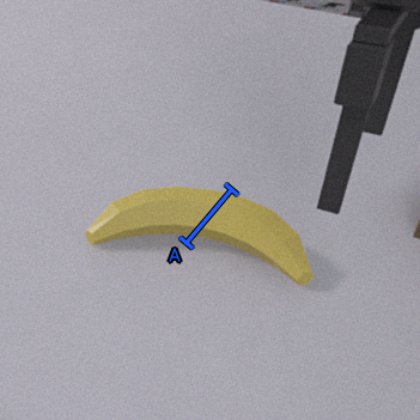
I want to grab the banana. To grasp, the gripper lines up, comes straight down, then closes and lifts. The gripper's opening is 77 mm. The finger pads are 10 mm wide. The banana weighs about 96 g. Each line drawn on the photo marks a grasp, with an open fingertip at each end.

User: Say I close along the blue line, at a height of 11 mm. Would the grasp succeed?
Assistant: Yes
